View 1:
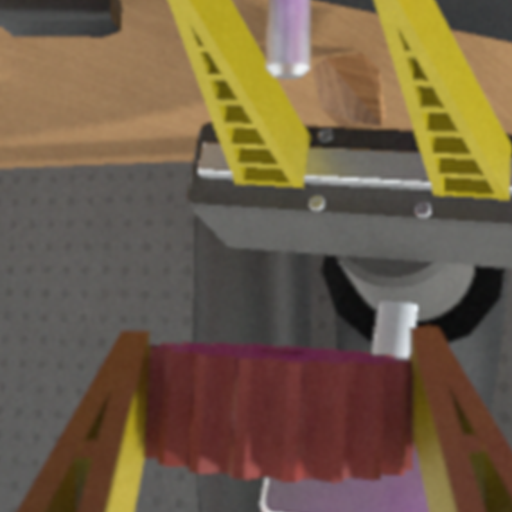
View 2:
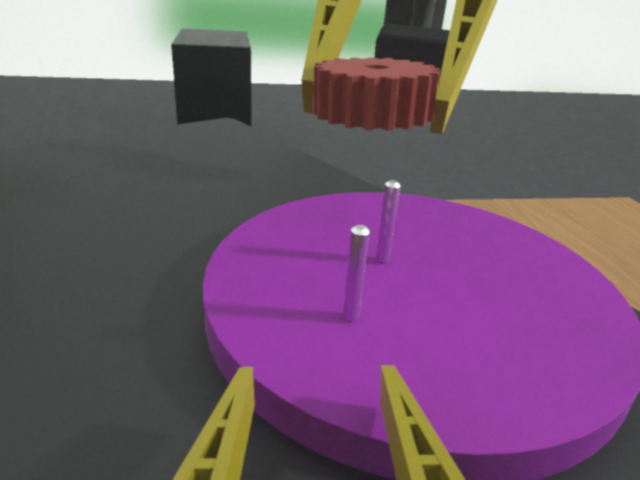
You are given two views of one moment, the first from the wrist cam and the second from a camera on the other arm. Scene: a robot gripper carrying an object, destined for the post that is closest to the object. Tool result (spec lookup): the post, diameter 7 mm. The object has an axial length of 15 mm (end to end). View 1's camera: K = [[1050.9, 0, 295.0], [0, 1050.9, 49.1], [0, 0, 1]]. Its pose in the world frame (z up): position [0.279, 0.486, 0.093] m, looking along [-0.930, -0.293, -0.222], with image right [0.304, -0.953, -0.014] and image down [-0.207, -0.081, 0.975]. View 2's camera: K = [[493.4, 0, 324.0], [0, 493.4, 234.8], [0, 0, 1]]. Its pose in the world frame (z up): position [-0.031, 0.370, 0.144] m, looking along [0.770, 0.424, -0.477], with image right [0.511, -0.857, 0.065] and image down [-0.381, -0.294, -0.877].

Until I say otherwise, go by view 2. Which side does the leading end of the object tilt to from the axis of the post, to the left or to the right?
Right
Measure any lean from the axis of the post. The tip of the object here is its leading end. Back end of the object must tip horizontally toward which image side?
Right
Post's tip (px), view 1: [288, 76]
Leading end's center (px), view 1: [282, 352]
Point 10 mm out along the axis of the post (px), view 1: [287, 138]
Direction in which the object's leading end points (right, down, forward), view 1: [0.06, -0.97, 0.22]
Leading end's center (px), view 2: [373, 114]
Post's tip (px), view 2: [360, 227]
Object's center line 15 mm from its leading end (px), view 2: [376, 67]
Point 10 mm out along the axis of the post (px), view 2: [363, 203]
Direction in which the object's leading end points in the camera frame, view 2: [-0.02, 0.88, 0.47]
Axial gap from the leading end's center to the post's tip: 43 mm
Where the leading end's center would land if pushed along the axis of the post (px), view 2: [360, 227]
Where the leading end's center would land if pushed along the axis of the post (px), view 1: [287, 76]
